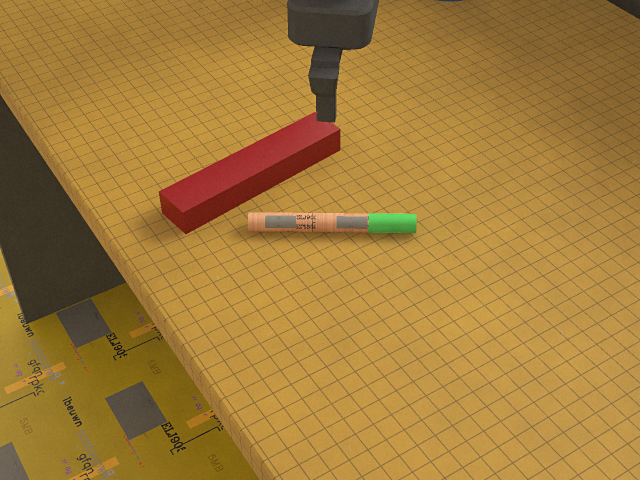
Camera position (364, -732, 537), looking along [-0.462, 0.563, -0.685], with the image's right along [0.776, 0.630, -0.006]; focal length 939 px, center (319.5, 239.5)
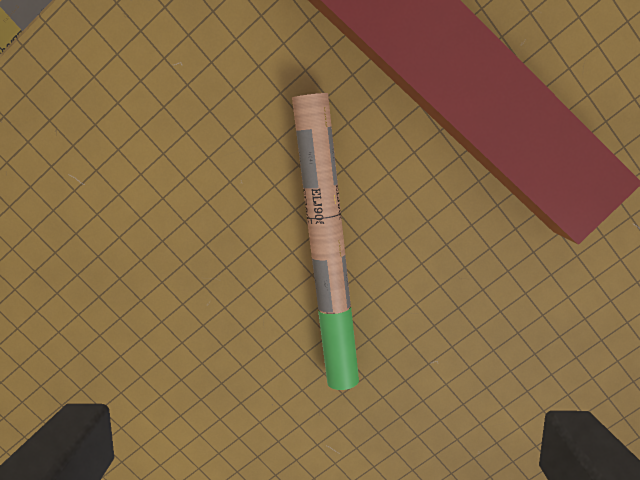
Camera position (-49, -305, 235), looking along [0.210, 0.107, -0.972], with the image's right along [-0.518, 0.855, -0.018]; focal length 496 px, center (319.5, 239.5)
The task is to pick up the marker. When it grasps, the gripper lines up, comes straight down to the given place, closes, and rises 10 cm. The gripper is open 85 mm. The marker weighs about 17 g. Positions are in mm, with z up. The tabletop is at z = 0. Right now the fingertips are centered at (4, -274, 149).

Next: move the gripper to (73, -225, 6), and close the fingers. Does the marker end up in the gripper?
No
